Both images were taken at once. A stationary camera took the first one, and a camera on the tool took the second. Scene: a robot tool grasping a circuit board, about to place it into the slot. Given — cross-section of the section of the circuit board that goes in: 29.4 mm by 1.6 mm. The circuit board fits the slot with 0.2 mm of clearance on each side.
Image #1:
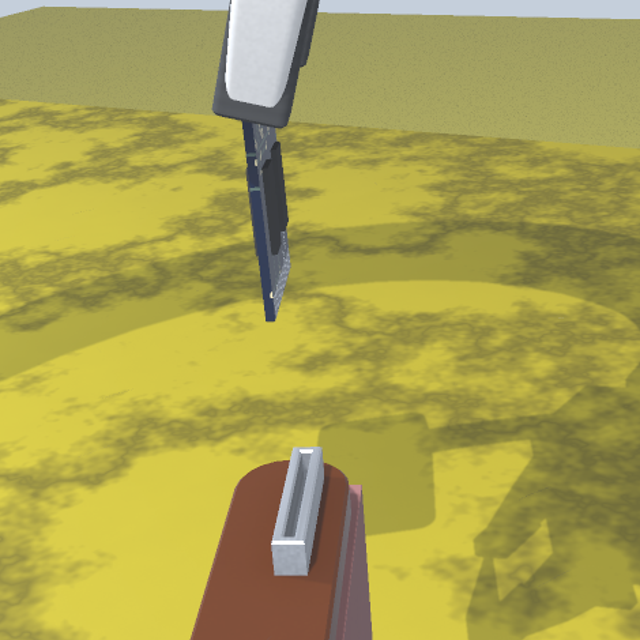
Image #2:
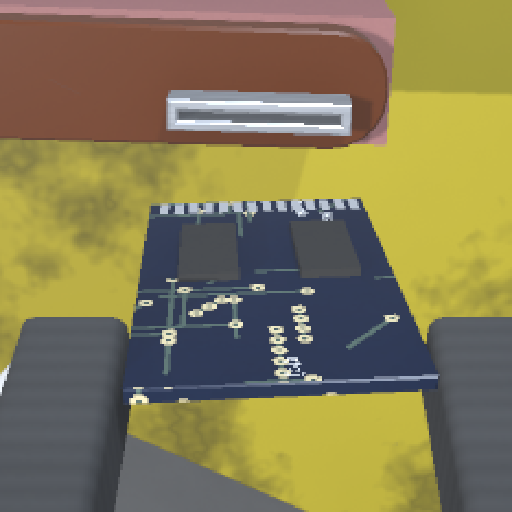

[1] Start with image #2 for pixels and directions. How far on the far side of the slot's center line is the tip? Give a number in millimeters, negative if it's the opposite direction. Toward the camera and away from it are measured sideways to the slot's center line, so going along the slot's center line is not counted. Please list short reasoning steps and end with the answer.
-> Image #2: tip at (256, 206), slot at (259, 118)
Image #1: tip at (279, 293), slot at (298, 490)
Let g be the gap along the axis, d the offset away from image #2's camera, and s the offset to the right in image #2
s ≈ -0.1 mm
In image #2 it looks 12.3 mm out along the axis: 0.31 g + 0.95 d = 12.3
In image #1 it looks 34.2 mm out along the axis: 0.85 g - 0.08 d + 0.52 s = 34.2
Solving: g = 40.3 mm, d = -0.2 mm
Answer: -0.2
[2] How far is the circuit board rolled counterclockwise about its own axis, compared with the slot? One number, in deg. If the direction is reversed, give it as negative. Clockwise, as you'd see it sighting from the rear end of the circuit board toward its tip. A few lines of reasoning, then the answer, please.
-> Across its tip, its midline runs from (150, 209) to (360, 203)
Matched to the slot, that would run from (150, 205) to (360, 206)
So it's rolled about 2° counterclockwise
Answer: 2
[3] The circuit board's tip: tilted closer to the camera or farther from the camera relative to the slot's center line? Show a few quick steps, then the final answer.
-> If it were straight, the circuit board would be seen about 23° from end-on
It's seen about 22° from end-on
Its rear end leans 23 - 22 = 1° closer to the camera, so its tip points farther from the camera
Answer: farther
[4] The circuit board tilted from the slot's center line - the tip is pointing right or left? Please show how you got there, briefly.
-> Tip at (256, 206)
30 mm back along its center line: (270, 308)
If it were straight, that would be at (253, 315)
The difference has a component of 17.6 px right
At about 9.18 px/mm, that's 17.6 / 9.18 = 1.9 mm
Its rear end leans asin(1.9 / 30) = 4° that way, so its tip points left
Answer: left
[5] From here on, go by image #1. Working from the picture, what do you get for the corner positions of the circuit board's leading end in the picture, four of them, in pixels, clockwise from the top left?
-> (282, 268), (290, 267), (275, 322), (265, 322)
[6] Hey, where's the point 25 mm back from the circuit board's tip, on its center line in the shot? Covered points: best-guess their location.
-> (263, 152)
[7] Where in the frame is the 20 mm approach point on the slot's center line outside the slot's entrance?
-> (289, 395)
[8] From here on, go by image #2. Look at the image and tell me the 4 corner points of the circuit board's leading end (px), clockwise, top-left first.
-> (150, 204), (360, 197), (360, 208), (151, 214)
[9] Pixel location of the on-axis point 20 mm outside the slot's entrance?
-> (258, 156)
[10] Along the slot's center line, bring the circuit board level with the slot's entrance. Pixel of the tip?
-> (259, 118)
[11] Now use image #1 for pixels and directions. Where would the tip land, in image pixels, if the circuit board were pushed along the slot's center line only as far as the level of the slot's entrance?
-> (297, 491)
